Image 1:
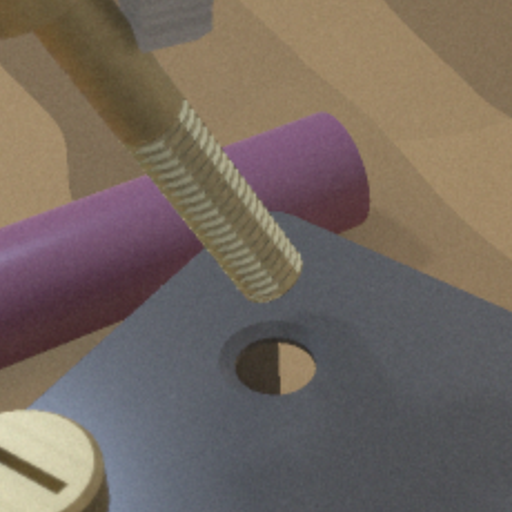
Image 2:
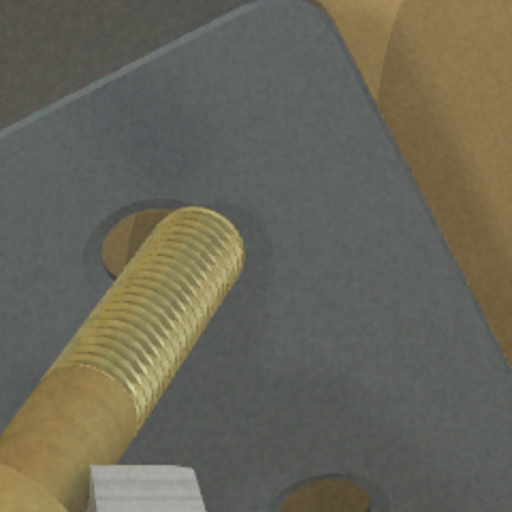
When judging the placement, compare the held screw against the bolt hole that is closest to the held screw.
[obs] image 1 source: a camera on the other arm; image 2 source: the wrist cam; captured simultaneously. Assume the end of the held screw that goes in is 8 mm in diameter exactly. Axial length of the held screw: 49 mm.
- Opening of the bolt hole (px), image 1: (275, 359)
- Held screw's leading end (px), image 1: (272, 276)
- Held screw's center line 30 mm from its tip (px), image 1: (125, 84)
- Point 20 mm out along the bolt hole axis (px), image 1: (269, 220)
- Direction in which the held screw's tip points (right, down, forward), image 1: [0.42, 0.51, 0.75]
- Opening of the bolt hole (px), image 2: (154, 257)
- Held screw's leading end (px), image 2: (200, 247)
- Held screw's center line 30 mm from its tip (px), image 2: (64, 441)
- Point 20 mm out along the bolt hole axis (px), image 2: (181, 411)
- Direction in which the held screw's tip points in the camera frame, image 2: [0.44, -0.53, 0.73]
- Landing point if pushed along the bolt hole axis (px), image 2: (191, 200)
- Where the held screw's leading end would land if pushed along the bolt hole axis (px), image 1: (274, 319)
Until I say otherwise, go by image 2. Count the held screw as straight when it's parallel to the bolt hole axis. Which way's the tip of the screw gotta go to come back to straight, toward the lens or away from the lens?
Toward
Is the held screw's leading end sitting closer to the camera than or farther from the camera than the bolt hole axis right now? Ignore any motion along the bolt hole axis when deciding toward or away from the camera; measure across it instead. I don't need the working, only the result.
Closer
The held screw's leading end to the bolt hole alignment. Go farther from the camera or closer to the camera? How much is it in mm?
Farther, 5.3 mm
